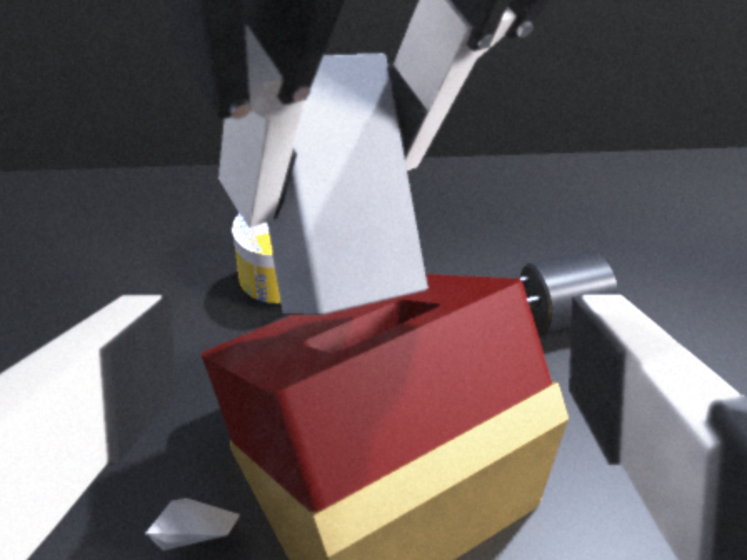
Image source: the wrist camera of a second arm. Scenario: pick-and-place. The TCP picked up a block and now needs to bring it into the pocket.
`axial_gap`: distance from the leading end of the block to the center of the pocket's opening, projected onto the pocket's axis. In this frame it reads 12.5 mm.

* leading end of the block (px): (355, 301)
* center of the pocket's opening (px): (370, 324)
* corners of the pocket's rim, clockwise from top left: (299, 343), (401, 299), (444, 304), (333, 354)
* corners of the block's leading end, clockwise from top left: (282, 314), (385, 290), (428, 289), (319, 315)
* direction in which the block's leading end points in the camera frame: [0.18, 0.98, 0.01]
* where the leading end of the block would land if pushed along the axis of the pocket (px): (367, 340)
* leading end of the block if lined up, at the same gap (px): (359, 288)
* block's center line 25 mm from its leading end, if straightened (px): (329, 224)
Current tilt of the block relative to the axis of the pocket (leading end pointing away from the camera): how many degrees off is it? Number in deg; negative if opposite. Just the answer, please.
-6
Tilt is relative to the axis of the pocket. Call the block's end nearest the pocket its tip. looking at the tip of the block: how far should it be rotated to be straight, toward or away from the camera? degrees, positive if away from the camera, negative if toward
+6°
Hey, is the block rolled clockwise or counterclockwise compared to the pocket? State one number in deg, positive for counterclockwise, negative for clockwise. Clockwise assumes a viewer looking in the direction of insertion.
5
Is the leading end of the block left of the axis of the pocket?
yes
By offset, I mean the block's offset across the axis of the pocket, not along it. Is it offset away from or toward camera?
Toward
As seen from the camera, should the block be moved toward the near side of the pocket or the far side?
far
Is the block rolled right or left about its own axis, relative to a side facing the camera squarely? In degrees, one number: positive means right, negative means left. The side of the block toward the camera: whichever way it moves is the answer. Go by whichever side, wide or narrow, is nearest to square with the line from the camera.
27
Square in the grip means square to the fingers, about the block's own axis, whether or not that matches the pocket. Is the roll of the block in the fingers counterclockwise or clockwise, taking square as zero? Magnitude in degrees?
0 deg
